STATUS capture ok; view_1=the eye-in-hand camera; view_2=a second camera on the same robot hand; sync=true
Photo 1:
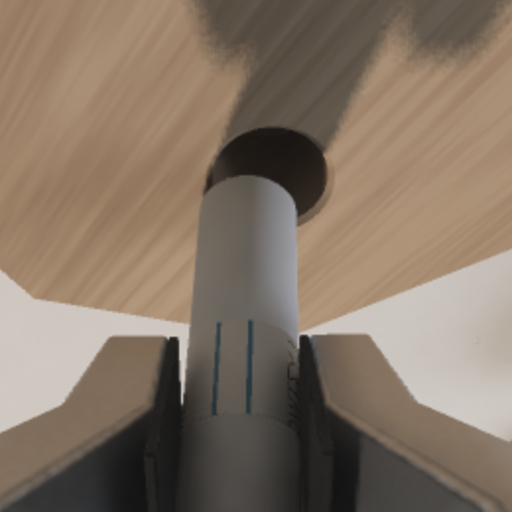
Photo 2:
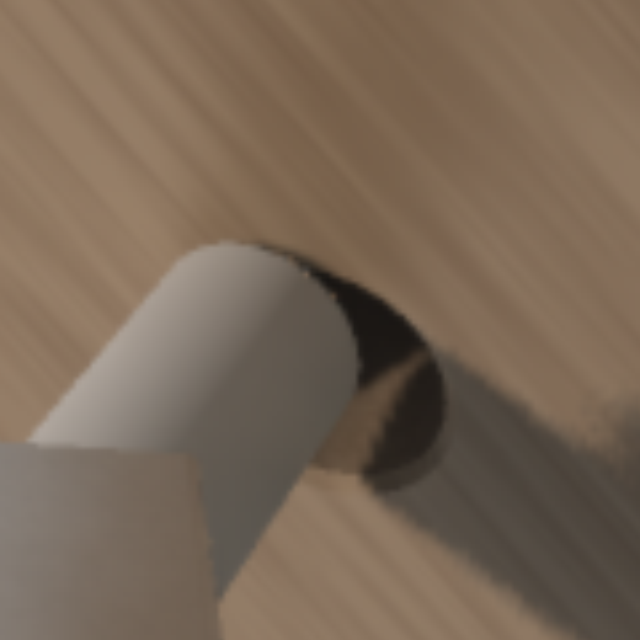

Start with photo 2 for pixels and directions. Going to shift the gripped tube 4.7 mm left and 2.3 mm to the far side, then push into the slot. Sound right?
Not yet. That move goes the wrong way. Tilt the gripped tube's rear end 5° right, pivoting on its tip. Move the gripped tube 4.7 mm right and 2.3 mm to the far side. Then guide it straight in.
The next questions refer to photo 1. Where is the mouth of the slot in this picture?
(270, 182)
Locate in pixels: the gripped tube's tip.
(247, 209)
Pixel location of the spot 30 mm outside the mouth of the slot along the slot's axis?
(277, 340)
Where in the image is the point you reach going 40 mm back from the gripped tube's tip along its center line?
(239, 450)
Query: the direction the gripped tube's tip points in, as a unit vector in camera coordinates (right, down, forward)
[0.03, -0.83, 0.55]
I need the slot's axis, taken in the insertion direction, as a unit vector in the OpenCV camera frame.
[0.00, -0.79, 0.62]
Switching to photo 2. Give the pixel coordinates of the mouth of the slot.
(318, 382)
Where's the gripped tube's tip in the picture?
(262, 329)
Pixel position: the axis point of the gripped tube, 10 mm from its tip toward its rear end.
(196, 419)
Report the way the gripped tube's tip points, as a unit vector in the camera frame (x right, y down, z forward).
[0.50, -0.38, 0.78]
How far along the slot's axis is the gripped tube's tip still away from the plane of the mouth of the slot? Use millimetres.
0.7 mm
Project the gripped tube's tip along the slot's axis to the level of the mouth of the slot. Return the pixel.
(266, 323)
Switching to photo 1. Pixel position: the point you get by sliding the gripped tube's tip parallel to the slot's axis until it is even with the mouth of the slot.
(247, 206)
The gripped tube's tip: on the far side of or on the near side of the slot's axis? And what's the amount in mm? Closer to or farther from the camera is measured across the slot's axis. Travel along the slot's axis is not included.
far side, 4.0 mm
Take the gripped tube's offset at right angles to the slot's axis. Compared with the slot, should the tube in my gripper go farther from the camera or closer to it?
It should go closer to the camera.
